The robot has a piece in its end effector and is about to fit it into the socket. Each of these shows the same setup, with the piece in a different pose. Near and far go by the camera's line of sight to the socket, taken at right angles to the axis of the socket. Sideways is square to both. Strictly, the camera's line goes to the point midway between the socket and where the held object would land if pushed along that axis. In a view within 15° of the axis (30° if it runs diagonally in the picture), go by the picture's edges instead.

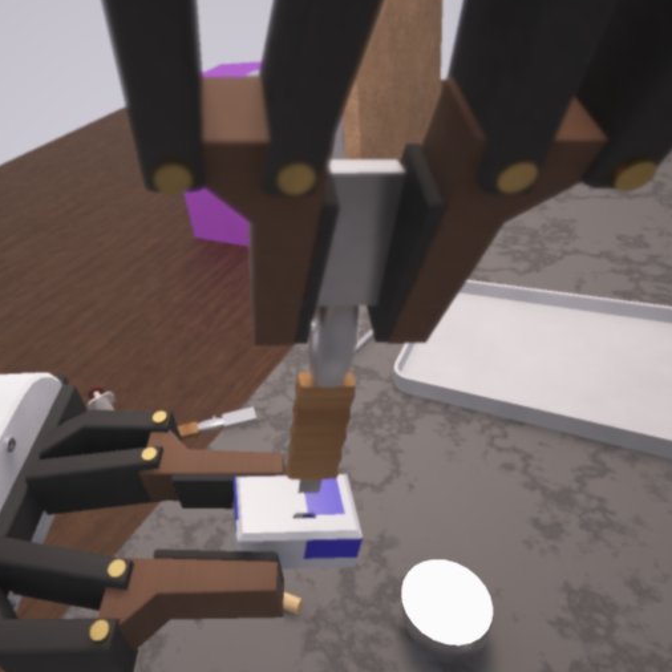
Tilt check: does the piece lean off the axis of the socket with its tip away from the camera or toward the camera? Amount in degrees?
0 deg
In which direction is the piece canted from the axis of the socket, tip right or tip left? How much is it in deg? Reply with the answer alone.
0 deg
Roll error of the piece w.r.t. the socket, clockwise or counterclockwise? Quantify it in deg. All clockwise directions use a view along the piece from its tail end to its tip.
0 deg
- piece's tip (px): (308, 491)
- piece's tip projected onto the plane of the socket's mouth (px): (304, 515)
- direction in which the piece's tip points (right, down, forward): [-0.01, 0.80, 0.60]

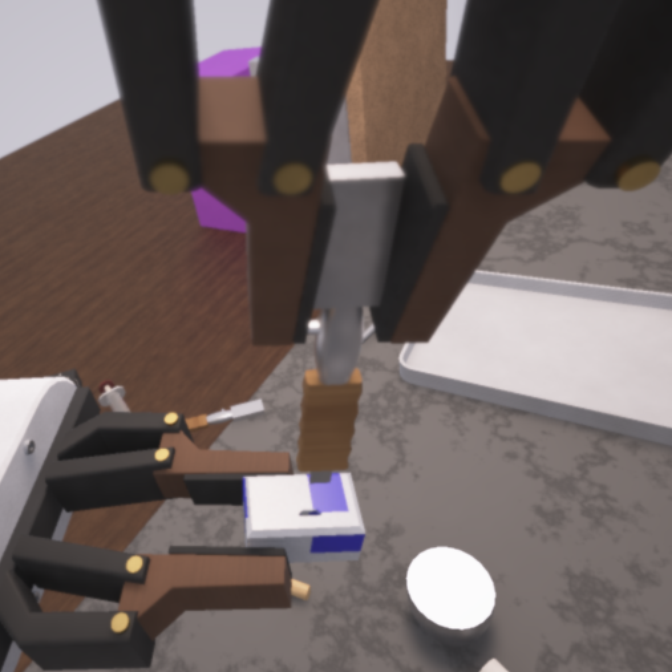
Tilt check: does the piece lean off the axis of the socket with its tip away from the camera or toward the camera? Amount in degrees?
2 deg away
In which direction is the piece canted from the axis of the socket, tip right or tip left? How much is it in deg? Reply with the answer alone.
1 deg right
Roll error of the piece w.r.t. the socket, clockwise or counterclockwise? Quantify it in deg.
0 deg
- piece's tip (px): (319, 481)
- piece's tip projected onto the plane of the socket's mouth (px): (313, 518)
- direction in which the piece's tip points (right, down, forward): [0.04, 0.77, 0.64]

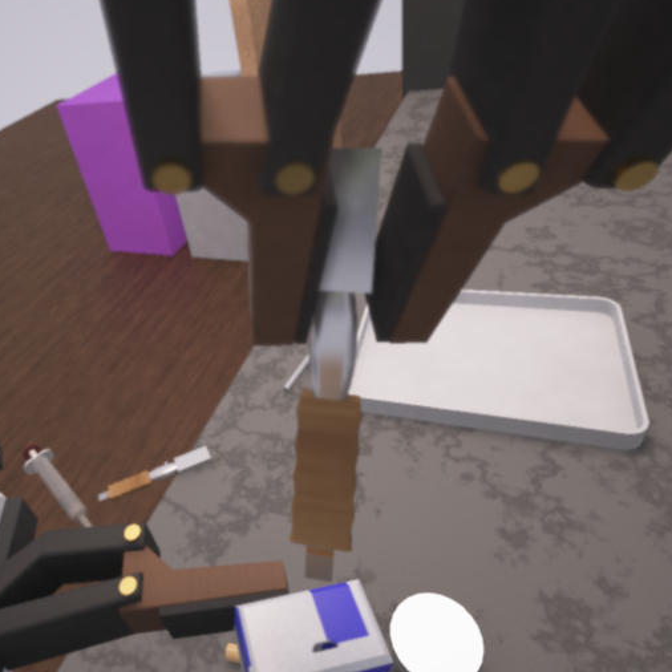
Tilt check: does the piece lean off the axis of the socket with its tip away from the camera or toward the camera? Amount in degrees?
26 deg toward
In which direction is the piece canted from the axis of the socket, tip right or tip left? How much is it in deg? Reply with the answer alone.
8 deg right
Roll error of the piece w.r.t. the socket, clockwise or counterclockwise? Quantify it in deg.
26 deg clockwise
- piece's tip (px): (318, 578)
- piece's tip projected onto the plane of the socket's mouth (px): (307, 631)
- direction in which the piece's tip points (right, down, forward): [-0.03, 0.99, 0.16]

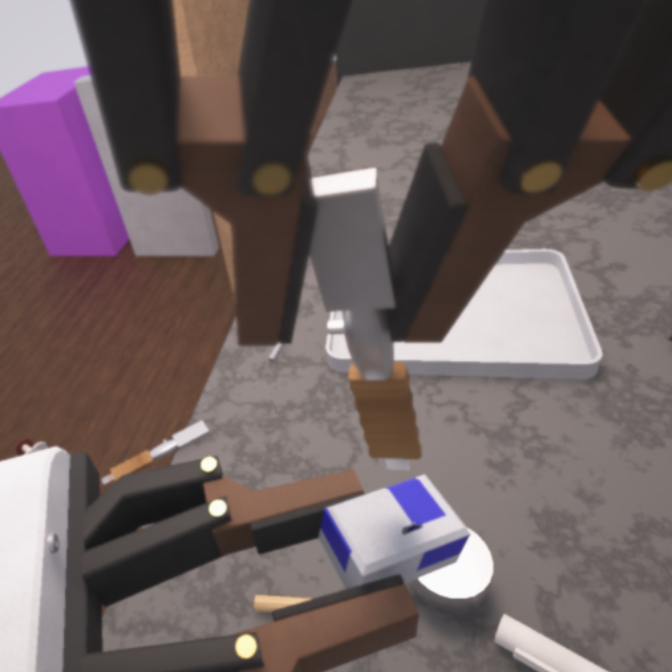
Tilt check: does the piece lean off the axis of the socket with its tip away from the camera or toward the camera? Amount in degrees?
14 deg away
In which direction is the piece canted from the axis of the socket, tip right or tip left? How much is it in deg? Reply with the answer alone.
14 deg right
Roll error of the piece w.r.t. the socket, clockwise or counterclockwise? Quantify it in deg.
35 deg clockwise
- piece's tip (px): (398, 467)
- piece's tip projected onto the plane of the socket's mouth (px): (389, 498)
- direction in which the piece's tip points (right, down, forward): [0.32, 0.70, 0.64]

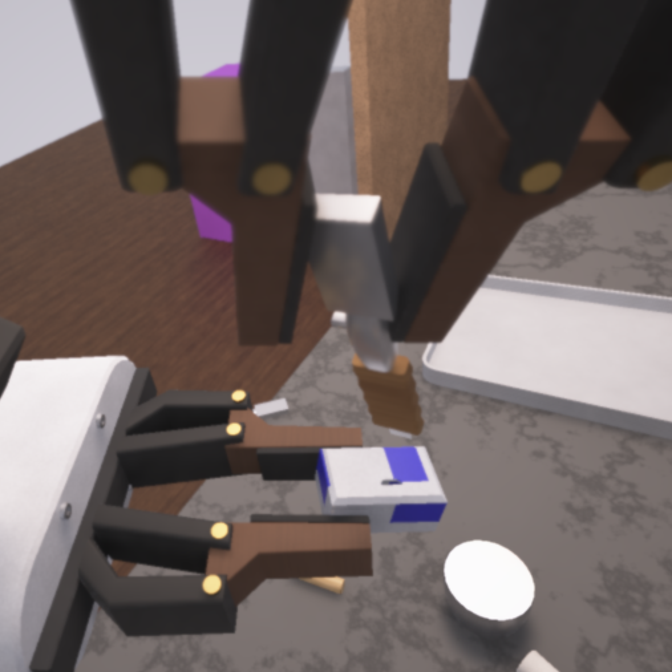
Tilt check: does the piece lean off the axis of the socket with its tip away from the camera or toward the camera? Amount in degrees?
23 deg away
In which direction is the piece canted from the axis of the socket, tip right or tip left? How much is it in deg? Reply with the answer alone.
12 deg right
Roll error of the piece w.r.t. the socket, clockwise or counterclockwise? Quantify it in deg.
30 deg clockwise
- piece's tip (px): (401, 434)
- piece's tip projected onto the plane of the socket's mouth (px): (388, 476)
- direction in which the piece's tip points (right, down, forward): [0.36, 0.57, 0.74]

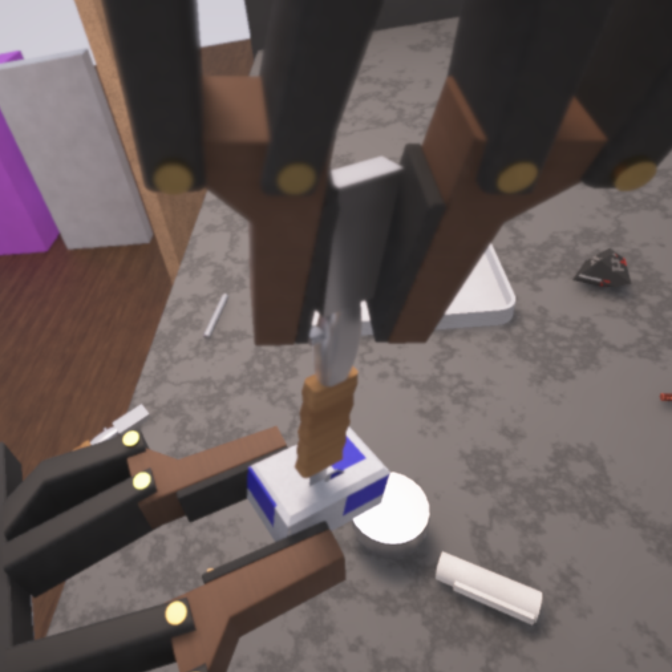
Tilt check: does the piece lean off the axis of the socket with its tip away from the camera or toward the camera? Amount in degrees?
2 deg away
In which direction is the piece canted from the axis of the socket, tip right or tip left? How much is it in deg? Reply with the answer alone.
0 deg
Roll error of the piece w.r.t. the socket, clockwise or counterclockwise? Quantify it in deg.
1 deg counterclockwise
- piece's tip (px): (316, 481)
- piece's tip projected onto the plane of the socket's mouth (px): (316, 481)
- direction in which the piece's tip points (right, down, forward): [0.03, 0.77, 0.64]

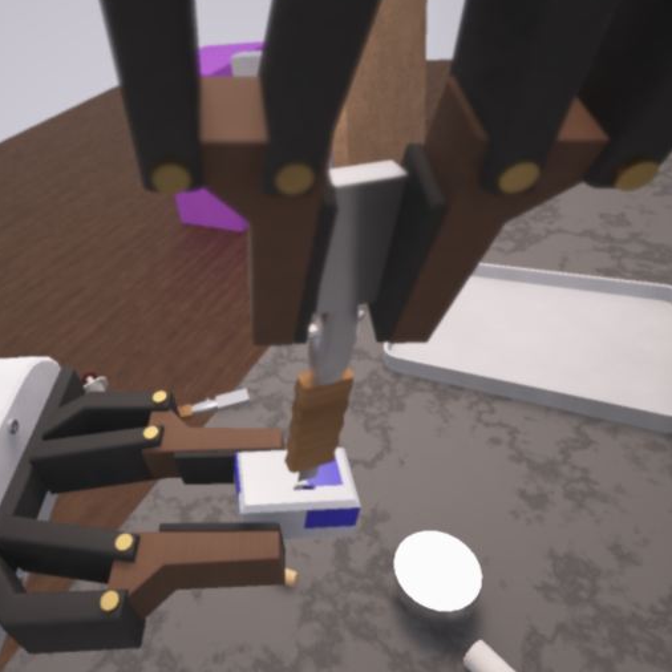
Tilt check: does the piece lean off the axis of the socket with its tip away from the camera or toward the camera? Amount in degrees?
2 deg away
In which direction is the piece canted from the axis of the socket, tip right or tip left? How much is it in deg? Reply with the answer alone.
1 deg left
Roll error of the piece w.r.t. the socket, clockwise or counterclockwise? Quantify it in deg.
15 deg counterclockwise
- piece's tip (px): (306, 478)
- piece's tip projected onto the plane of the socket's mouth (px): (302, 498)
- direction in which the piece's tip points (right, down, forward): [-0.01, 0.76, 0.66]

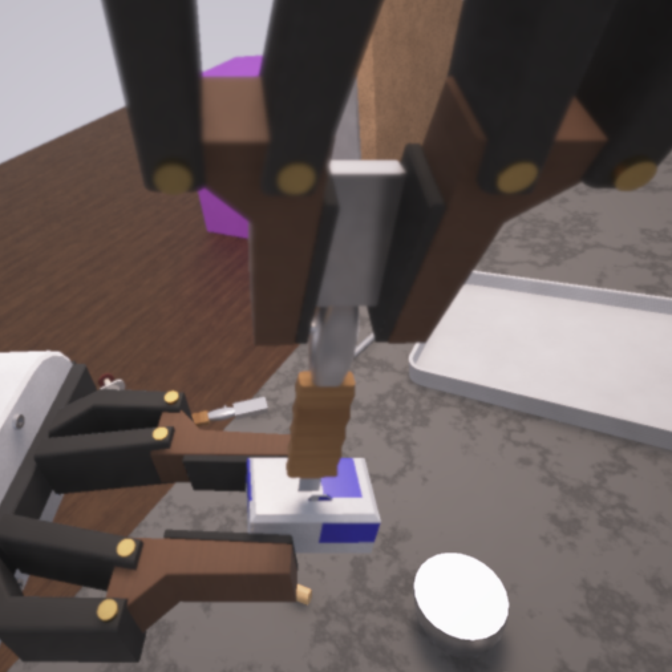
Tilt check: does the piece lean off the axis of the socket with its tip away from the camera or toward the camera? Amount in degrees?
0 deg
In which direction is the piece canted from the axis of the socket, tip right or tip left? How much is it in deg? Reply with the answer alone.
0 deg
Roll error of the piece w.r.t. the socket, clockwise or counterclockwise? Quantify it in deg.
1 deg counterclockwise
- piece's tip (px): (308, 490)
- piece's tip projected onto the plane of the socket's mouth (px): (307, 495)
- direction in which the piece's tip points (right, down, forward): [-0.01, 0.79, 0.61]
